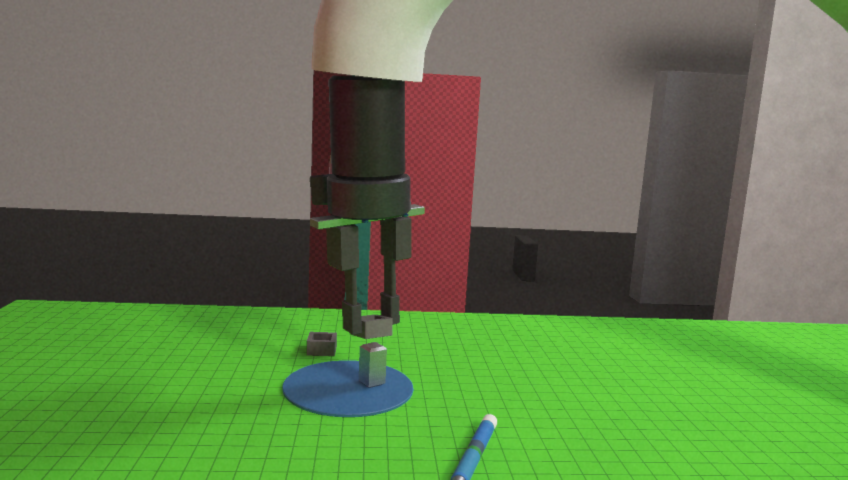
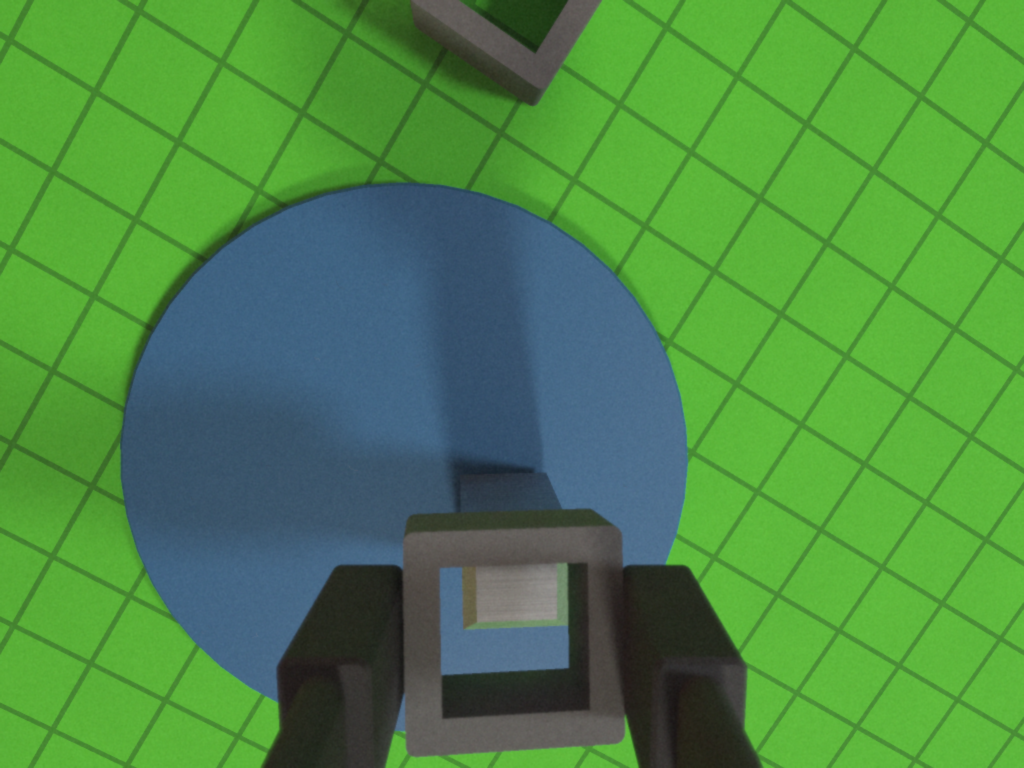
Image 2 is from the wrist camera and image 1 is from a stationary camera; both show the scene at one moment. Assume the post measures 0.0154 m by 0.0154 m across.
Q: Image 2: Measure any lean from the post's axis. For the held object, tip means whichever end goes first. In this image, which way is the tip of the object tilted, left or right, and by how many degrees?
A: Left, 4 degrees
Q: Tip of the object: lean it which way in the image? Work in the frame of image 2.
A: Right
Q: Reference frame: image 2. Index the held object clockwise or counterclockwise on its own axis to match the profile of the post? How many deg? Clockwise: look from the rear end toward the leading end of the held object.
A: 1° counterclockwise
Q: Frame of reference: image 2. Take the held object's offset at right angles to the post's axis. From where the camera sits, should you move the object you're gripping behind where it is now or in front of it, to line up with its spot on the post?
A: Behind
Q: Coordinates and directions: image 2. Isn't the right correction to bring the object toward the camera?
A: No
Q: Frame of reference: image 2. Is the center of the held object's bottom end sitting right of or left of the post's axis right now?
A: Left
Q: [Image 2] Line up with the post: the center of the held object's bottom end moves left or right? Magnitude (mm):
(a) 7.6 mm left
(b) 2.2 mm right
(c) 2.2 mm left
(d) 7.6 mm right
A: b
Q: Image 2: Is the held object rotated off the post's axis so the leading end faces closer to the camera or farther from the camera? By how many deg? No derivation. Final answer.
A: 8° farther
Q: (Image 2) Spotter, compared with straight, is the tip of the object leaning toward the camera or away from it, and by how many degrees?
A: Away from the camera, 8°
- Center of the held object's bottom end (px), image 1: (371, 335)
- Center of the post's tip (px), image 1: (373, 345)
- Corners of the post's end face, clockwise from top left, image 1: (363, 344), (375, 341), (383, 346), (371, 348)
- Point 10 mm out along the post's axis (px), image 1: (373, 333)
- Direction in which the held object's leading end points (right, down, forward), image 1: [0.00, 1.00, 0.05]
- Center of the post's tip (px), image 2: (516, 582)
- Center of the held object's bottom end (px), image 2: (504, 606)
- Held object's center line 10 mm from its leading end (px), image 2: (512, 630)
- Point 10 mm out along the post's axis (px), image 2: (522, 613)
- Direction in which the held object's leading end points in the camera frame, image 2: [-0.11, 0.01, 0.99]
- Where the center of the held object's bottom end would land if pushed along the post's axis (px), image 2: (500, 580)
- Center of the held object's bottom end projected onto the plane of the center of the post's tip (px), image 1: (370, 345)
